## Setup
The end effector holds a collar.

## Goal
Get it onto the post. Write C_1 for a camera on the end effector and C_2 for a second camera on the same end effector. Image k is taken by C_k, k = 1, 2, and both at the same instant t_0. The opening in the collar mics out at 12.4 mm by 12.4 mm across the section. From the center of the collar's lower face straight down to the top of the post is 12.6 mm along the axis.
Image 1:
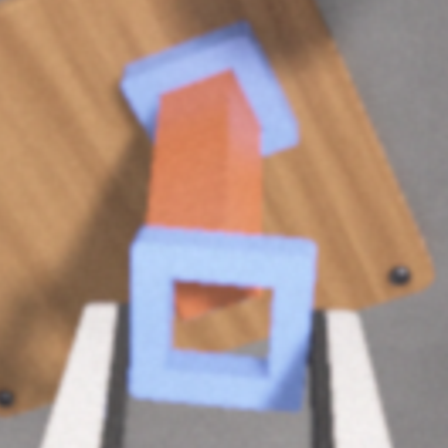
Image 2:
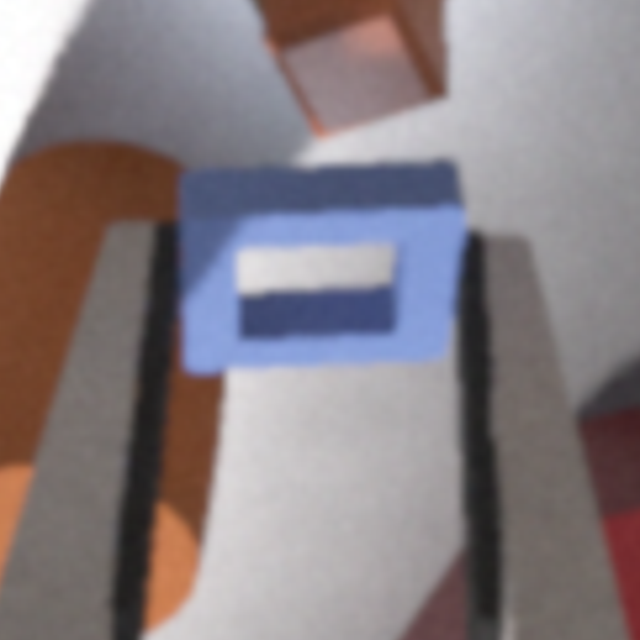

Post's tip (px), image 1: [202, 285]
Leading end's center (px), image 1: [223, 310]
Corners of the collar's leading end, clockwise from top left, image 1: [139, 225], [316, 240], [304, 392], [137, 376]
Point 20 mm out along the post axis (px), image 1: [197, 392]
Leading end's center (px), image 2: [315, 242]
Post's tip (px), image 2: [356, 77]
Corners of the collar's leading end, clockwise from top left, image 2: [178, 167], [459, 155], [438, 309], [183, 322]
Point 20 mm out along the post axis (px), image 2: [354, 241]
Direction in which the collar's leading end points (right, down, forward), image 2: [-0.07, -0.80, 0.60]
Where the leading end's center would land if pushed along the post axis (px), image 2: [318, 141]
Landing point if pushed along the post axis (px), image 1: [225, 245]
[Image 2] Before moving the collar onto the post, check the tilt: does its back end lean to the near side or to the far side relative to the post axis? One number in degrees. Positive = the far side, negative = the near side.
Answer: 13
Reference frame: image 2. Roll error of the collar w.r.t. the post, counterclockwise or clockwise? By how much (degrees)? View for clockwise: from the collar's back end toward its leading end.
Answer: 25° clockwise
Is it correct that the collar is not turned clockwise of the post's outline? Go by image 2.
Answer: No
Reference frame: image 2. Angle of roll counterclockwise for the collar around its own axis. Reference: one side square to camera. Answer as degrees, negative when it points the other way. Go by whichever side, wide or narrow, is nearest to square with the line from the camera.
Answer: -5
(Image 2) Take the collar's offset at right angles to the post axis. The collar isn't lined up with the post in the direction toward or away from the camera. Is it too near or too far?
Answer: Too far
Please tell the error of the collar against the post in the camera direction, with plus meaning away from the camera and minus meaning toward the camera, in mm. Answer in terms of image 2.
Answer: +7 mm
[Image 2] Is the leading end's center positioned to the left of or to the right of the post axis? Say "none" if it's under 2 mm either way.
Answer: Left
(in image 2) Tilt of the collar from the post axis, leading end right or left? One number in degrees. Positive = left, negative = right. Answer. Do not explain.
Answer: 6
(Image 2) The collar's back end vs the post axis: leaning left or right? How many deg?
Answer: 6° right
